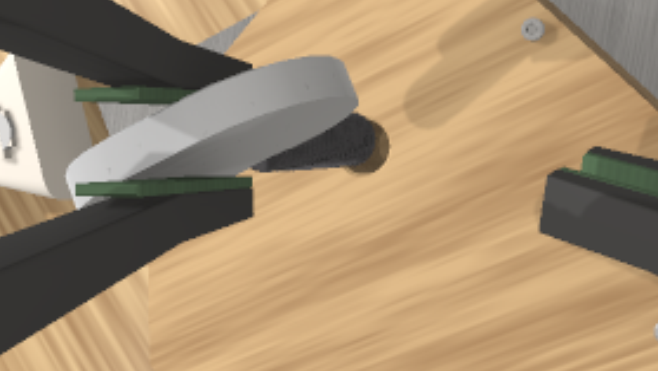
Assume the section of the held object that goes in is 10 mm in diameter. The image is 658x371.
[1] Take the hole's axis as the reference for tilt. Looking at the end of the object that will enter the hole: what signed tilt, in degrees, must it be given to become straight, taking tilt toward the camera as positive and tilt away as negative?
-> -2.5°
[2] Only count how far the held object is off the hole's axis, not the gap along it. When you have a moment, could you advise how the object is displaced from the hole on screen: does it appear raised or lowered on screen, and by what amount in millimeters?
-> Raised, 1.5 mm
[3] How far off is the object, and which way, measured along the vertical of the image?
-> 1.5 mm toward the top
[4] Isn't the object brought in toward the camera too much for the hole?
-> Yes
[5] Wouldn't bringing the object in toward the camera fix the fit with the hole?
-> No
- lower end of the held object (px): (351, 139)
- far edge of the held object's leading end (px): (327, 139)
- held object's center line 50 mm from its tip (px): (201, 140)
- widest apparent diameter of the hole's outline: 55 px
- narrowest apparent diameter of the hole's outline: 51 px
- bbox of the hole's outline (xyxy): [337, 119, 388, 174]
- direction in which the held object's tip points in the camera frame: [0.44, 0.00, 0.90]
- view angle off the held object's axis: 24.4°
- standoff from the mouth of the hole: 15.8 mm
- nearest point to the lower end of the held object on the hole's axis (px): (330, 147)
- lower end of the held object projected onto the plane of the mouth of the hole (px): (382, 138)
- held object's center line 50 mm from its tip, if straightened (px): (215, 141)
